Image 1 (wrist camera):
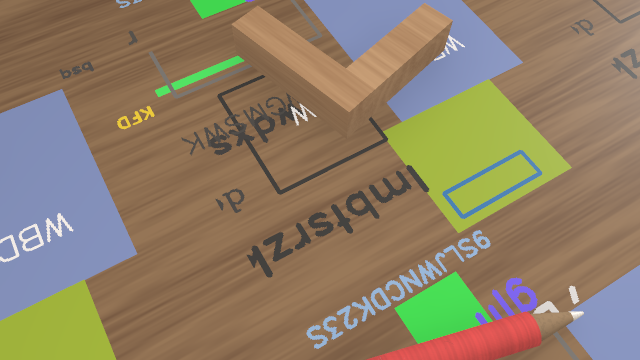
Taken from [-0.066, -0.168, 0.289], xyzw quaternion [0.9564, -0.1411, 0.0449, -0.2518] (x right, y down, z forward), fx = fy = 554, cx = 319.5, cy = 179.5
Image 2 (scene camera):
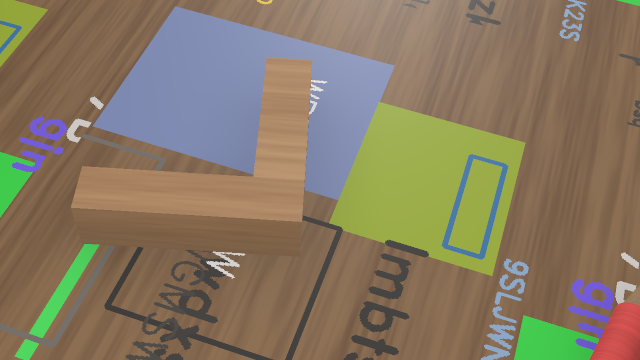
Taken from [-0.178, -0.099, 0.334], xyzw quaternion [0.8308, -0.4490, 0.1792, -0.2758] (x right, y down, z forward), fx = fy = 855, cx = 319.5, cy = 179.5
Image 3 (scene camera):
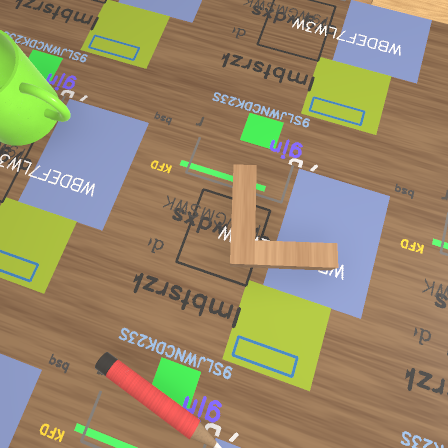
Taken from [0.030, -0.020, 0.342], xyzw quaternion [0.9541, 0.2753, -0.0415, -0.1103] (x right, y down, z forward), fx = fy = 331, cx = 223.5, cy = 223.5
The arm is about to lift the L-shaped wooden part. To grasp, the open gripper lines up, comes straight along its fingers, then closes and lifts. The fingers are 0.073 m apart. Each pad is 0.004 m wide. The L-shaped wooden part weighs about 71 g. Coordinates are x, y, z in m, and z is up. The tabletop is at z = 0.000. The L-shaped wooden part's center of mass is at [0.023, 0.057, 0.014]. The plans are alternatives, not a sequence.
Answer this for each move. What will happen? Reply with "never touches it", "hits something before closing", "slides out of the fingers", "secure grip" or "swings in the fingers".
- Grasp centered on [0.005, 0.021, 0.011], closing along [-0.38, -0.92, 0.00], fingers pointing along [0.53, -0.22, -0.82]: hits something before closing
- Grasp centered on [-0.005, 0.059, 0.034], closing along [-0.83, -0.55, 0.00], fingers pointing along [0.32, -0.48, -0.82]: never touches it
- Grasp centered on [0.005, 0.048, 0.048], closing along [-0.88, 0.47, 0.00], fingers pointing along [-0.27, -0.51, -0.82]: never touches it
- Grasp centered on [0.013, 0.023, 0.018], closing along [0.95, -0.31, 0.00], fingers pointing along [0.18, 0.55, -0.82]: slides out of the fingers
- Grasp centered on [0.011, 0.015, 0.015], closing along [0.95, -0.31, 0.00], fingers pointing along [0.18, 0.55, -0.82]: slides out of the fingers
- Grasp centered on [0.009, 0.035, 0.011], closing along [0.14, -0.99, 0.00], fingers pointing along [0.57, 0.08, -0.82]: hits something before closing
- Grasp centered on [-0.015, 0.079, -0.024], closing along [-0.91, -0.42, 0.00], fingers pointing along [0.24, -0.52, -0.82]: hits something before closing
